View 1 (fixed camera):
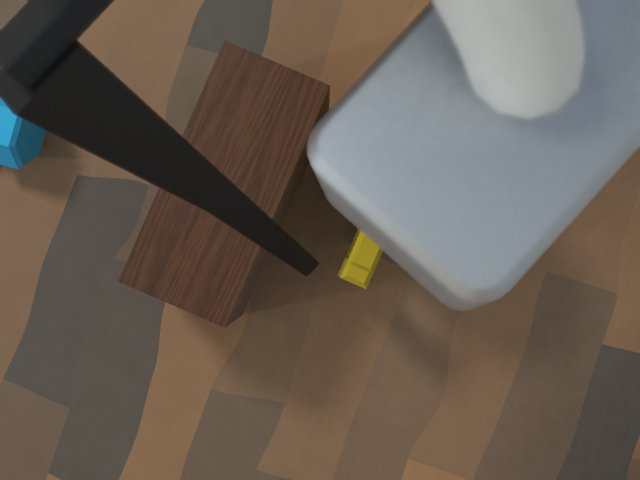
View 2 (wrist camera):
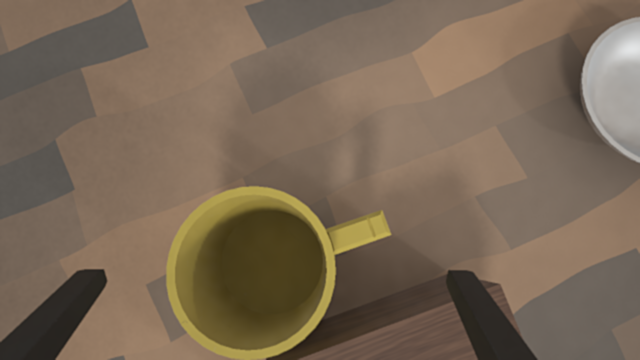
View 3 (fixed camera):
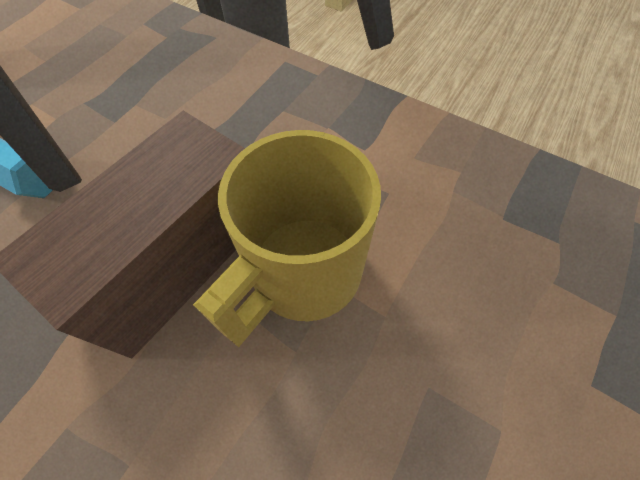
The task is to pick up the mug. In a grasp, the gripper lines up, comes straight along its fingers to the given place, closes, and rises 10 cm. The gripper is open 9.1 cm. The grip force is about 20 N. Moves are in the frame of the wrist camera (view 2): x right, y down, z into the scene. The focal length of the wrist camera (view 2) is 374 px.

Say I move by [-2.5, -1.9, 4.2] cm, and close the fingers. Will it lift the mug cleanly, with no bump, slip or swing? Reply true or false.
false

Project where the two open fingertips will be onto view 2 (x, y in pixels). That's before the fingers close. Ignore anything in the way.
[103, 198] and [343, 199]
